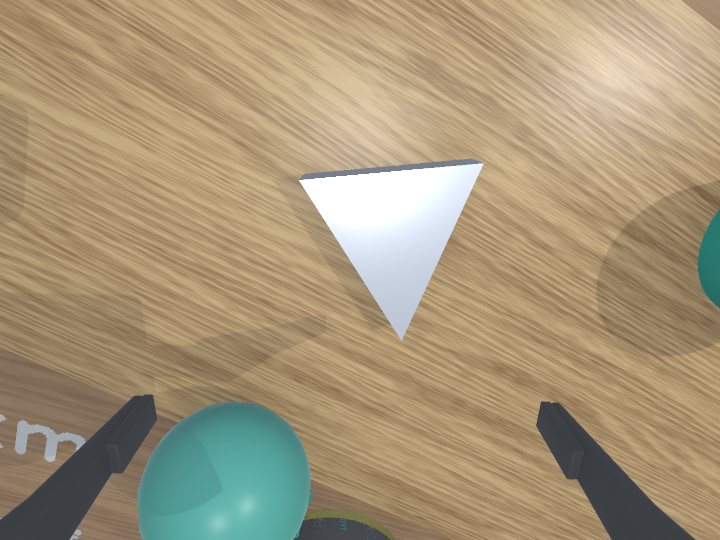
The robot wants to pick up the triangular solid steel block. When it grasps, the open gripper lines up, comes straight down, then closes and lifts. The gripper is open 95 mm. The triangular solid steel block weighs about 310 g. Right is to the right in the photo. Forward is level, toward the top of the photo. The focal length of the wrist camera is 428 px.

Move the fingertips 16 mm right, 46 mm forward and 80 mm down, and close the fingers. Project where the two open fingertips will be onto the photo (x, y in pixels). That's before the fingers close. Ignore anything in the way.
(268, 173) and (513, 180)

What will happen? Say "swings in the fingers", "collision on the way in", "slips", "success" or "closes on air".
success

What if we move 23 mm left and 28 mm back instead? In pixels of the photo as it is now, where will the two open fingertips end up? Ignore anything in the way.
(87, 492) and (440, 496)

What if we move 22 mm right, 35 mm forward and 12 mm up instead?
(213, 293) and (699, 303)
